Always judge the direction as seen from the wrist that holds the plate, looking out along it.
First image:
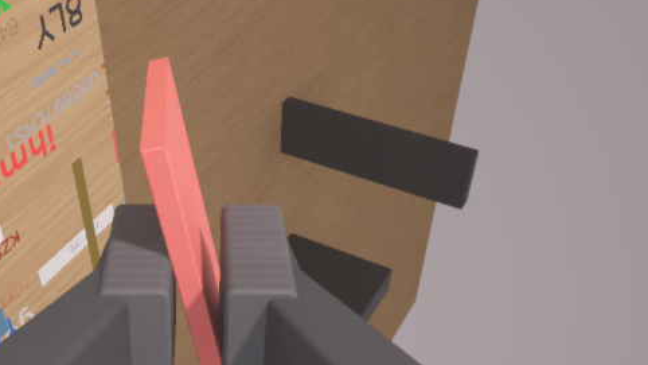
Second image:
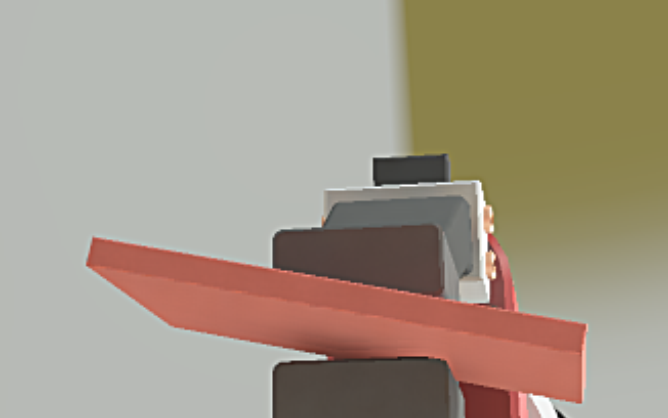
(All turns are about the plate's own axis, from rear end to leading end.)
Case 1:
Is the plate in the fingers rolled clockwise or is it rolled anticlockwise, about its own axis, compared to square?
anticlockwise
